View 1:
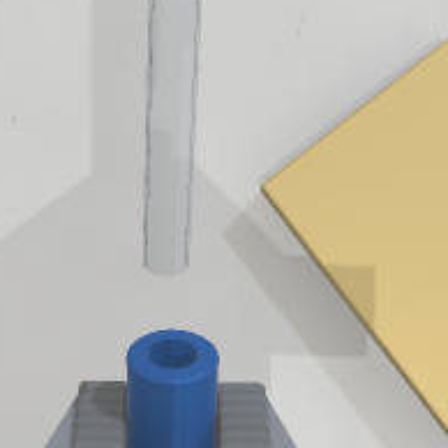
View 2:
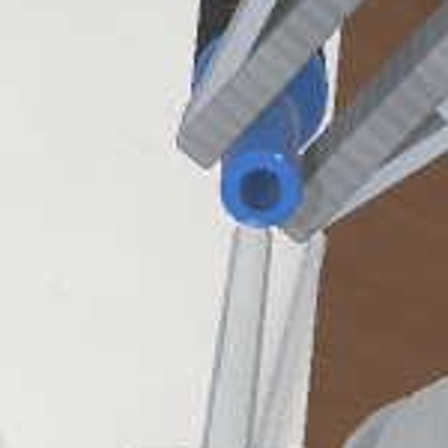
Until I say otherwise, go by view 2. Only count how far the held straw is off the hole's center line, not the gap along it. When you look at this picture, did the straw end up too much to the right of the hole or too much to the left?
left
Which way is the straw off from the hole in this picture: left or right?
left
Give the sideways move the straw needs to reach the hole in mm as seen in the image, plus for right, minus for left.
+1.1 mm
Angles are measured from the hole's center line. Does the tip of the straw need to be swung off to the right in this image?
No.
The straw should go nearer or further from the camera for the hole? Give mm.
Nearer, 2.8 mm.
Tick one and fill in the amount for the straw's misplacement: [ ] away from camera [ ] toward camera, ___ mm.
Away from camera, 2.8 mm
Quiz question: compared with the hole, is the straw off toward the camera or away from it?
Away from it
